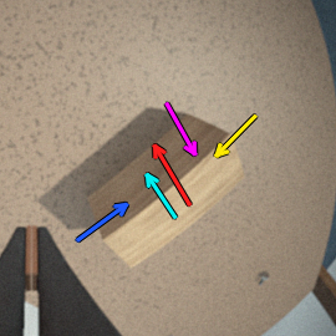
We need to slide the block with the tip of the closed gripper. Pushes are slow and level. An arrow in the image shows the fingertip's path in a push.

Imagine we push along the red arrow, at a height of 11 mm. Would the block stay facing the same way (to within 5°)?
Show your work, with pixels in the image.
The push goes from (189, 204) to (154, 146).
In the image, it goes mostly up.
The center of mass is at (165, 188). Projected to the push's height, it's at (156, 178).
The push's line passes right of the center of mass.
Pushing up, right of the center of mass, turns it counterclockwise.
Answer: No.
